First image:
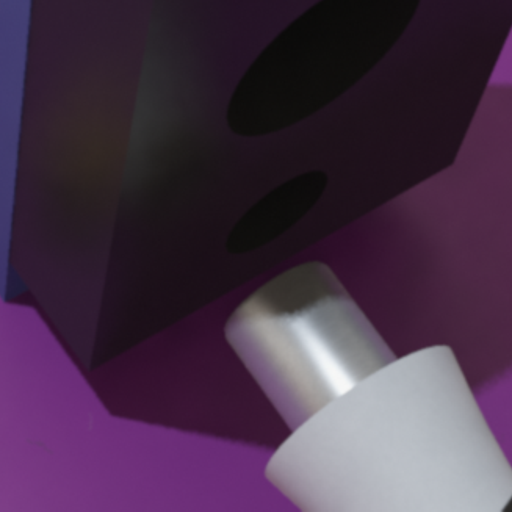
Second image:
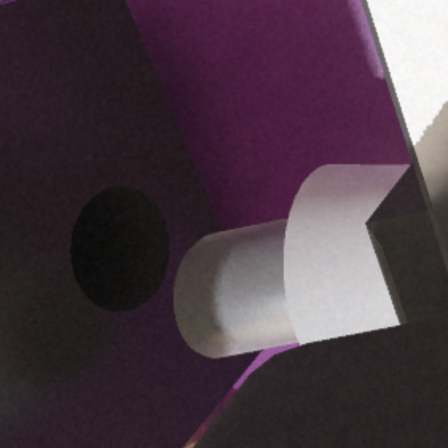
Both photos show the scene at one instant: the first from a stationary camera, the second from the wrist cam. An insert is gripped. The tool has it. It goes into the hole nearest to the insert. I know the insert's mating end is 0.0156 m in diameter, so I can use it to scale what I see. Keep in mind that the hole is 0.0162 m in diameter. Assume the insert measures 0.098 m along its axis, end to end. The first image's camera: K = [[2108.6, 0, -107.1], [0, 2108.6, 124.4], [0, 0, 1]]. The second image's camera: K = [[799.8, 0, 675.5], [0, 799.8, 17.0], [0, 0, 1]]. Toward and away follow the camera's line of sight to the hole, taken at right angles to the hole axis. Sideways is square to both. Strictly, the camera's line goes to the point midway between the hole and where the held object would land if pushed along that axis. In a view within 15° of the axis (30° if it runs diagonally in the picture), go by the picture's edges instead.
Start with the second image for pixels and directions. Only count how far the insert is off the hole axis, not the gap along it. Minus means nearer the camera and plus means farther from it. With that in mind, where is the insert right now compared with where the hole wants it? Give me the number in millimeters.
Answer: +2 mm
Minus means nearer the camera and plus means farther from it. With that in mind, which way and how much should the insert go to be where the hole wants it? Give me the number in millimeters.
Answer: -2 mm
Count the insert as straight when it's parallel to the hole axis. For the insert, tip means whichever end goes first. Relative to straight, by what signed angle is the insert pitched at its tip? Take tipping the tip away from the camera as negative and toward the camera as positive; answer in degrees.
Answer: +2°
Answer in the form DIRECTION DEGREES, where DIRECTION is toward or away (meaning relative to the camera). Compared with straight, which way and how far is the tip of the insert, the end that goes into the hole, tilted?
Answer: toward 2
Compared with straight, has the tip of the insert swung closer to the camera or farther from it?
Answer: closer
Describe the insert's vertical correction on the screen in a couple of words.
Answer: Move it up
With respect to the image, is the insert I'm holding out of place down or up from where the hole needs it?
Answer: down
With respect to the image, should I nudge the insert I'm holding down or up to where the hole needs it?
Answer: up
